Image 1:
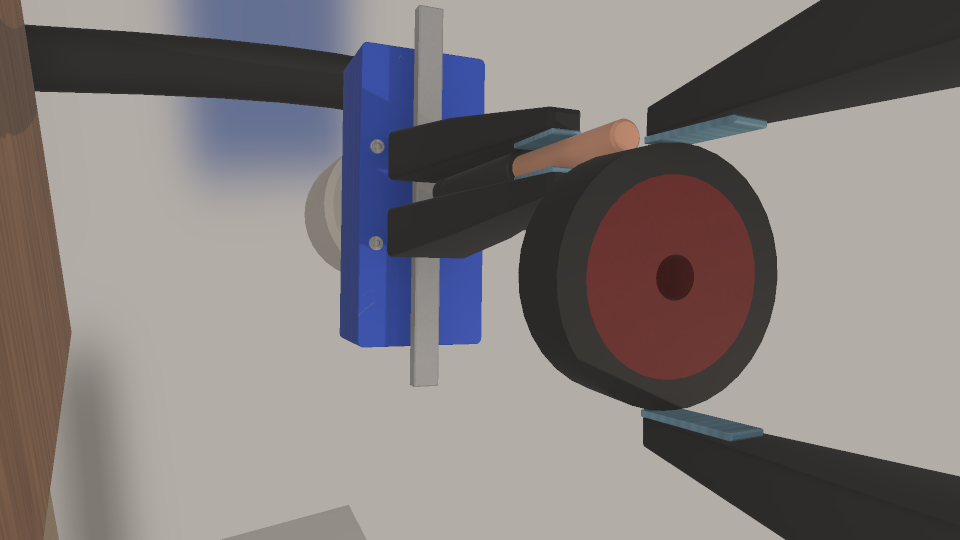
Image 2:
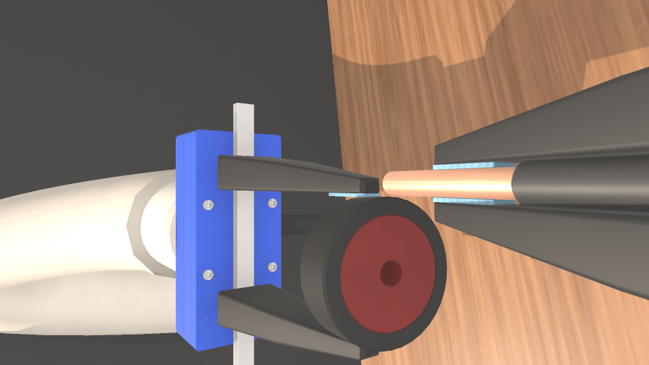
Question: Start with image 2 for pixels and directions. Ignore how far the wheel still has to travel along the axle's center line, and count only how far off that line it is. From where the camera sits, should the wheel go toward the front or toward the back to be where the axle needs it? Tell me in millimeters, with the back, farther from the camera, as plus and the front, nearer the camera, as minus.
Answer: -6 mm
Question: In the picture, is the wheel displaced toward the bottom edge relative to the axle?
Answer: Yes
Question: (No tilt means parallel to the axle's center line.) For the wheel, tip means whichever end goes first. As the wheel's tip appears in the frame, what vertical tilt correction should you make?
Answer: Tip tilted down
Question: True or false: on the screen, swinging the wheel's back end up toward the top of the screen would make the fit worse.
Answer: False
